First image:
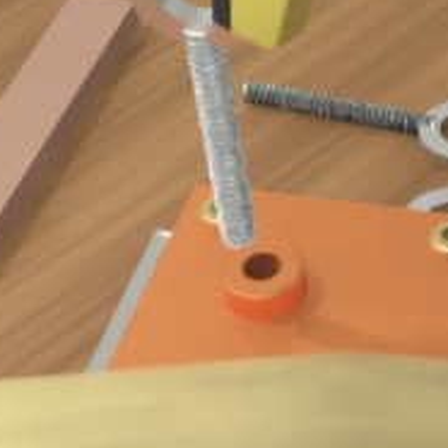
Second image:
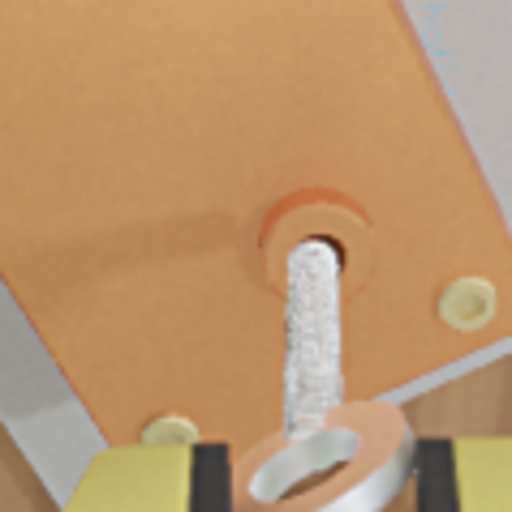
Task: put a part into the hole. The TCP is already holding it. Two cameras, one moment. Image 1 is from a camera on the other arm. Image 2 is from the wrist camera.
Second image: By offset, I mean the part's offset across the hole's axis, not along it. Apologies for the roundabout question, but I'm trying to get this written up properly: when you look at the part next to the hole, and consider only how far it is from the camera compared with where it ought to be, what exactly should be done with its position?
Move it farther from the camera
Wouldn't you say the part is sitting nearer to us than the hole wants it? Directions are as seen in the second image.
Yes
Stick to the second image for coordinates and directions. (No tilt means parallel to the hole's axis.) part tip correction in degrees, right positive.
-4
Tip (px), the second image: (312, 262)
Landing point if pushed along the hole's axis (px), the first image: (249, 288)
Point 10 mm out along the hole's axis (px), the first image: (250, 204)
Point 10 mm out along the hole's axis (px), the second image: (329, 310)
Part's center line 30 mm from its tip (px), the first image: (205, 43)
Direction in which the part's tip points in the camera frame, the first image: [0.08, 0.71, 0.70]
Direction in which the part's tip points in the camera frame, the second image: [-0.04, -0.45, 0.89]
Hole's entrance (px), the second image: (320, 258)
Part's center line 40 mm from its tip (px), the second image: (313, 497)
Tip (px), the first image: (239, 236)
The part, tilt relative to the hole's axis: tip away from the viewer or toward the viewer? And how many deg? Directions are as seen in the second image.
Away, 4°
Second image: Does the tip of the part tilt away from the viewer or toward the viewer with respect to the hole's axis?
Away
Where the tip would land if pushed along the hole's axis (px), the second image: (304, 221)
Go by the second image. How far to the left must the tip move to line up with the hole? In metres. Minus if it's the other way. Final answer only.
-0.0007
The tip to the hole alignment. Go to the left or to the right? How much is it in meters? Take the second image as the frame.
Right, 0.0007 m
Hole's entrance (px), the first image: (261, 266)
